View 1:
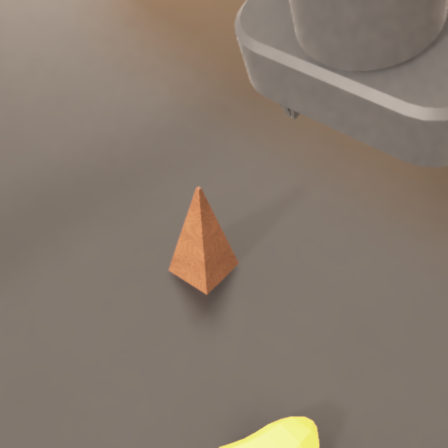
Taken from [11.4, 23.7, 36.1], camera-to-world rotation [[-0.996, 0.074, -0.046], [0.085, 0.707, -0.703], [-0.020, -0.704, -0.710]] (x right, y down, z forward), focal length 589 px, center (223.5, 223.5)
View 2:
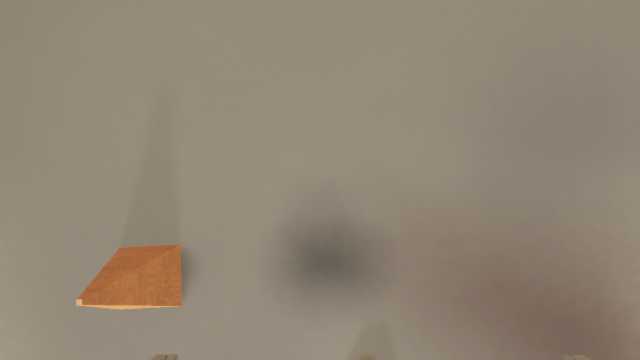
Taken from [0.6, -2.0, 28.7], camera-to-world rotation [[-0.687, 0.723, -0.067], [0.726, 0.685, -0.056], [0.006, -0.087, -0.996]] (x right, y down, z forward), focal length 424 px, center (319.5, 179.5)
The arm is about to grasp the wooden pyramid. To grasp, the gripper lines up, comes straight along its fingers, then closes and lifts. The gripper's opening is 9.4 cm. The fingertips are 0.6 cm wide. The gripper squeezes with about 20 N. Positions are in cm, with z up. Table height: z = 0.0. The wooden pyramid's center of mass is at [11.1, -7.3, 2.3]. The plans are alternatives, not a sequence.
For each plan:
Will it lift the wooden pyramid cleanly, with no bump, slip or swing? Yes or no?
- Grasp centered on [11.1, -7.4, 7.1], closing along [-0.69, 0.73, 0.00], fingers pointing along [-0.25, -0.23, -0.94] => Yes
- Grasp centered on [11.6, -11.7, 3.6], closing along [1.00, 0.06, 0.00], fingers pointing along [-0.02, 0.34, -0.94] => No
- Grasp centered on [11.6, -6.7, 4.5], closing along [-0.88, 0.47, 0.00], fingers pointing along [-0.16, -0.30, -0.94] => Yes
